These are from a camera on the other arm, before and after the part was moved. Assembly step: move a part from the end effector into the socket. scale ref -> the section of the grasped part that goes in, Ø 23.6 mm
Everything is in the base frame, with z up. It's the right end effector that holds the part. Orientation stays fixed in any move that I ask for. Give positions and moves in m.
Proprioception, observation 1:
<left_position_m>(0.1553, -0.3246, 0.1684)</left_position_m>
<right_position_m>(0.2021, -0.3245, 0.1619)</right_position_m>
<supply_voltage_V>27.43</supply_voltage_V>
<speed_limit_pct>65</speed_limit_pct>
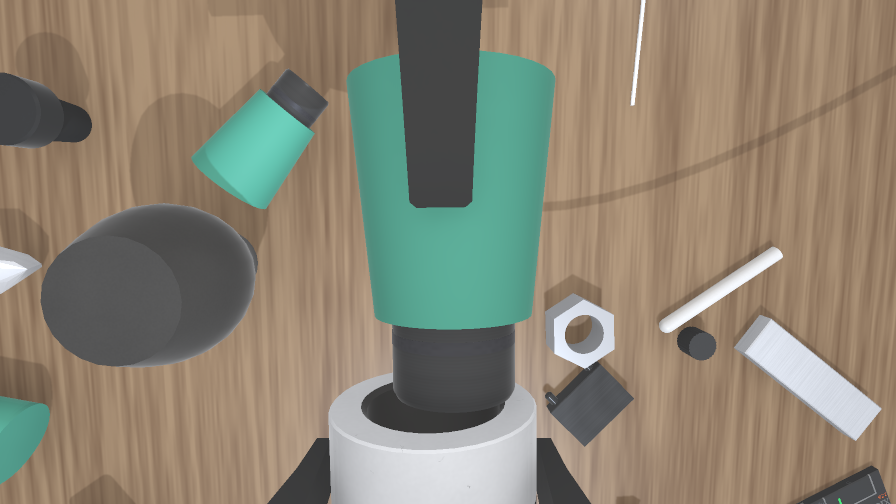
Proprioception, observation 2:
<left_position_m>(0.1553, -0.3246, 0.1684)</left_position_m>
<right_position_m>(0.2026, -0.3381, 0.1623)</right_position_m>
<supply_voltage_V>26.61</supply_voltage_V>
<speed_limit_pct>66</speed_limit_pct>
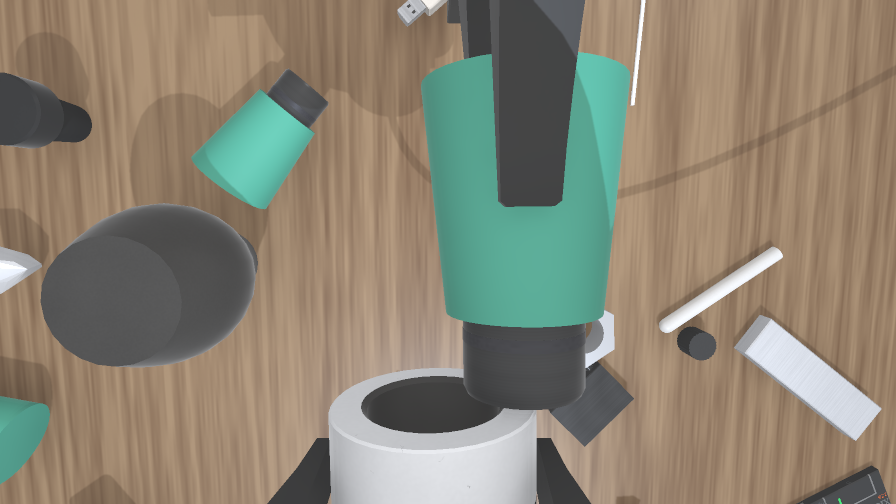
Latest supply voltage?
26.61 V
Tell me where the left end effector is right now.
(0.1553, -0.3246, 0.1684)
